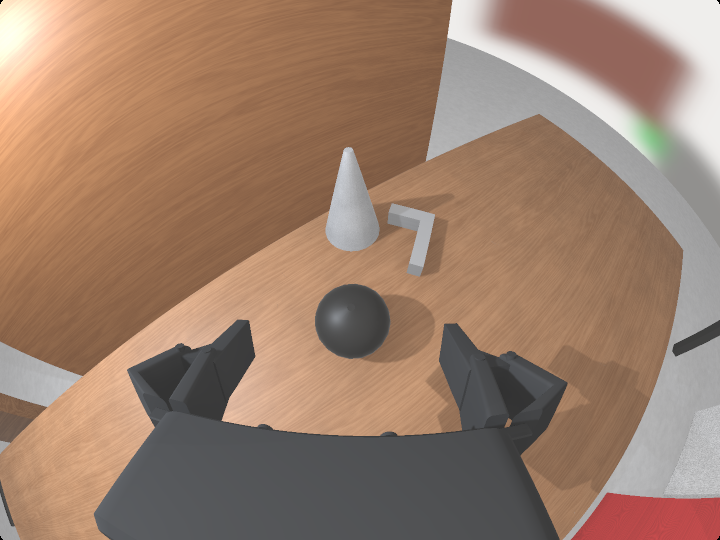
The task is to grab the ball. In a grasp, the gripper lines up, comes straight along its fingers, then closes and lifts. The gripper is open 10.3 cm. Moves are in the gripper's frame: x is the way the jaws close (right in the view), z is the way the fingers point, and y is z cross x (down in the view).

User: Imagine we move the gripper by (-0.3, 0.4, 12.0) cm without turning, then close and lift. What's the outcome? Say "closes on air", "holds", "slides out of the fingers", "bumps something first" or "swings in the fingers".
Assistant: slides out of the fingers

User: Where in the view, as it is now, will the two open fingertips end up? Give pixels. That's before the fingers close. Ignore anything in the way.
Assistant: (295, 280) and (405, 281)
